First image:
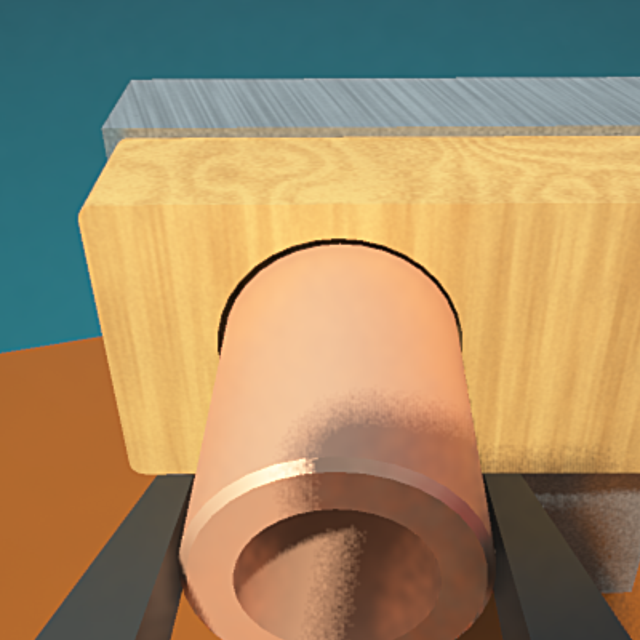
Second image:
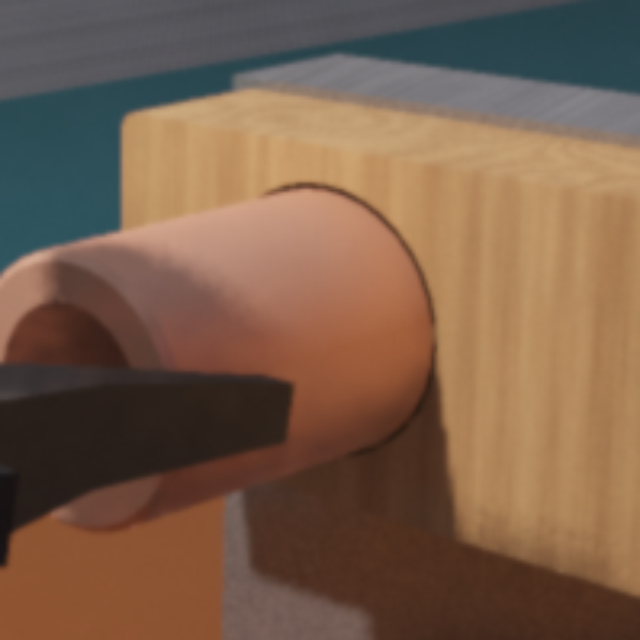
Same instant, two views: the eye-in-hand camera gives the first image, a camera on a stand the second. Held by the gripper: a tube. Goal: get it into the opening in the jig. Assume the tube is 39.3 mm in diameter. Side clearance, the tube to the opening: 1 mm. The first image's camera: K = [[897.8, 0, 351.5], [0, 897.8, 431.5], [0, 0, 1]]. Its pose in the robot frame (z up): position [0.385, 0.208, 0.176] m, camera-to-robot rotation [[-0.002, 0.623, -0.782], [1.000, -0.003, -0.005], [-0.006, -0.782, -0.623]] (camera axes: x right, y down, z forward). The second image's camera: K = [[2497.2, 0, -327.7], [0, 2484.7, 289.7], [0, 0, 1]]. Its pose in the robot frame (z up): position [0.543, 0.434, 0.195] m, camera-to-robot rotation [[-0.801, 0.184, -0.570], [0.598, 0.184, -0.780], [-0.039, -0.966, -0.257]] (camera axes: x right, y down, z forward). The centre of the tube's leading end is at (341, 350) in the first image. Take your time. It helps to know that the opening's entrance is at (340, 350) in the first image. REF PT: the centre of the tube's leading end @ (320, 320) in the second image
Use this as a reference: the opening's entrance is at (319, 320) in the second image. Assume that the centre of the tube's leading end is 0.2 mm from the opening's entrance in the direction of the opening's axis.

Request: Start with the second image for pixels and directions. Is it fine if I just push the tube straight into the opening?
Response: Yes. It's lined up and straight, so push it straight in.
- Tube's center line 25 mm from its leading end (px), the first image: (339, 445)
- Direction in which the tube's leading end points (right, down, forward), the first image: [0.00, -0.62, 0.78]
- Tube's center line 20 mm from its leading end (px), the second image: (228, 347)
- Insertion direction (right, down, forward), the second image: [0.80, -0.18, 0.57]
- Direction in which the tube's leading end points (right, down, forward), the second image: [0.80, -0.18, 0.57]
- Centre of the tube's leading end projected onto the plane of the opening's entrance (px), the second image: (321, 320)
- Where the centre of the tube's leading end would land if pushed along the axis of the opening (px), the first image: (341, 350)

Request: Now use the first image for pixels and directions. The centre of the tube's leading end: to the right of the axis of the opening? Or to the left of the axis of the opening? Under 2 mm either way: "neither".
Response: neither
